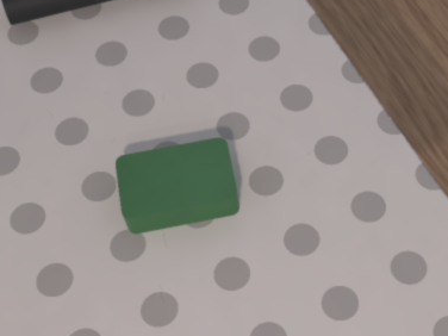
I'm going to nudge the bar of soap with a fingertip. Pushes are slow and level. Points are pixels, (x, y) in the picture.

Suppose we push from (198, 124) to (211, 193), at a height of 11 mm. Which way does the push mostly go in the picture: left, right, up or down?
down

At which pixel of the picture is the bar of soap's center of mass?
(177, 185)

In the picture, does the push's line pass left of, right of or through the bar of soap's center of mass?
Right of it

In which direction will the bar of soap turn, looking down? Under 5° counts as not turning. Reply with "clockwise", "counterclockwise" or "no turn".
clockwise
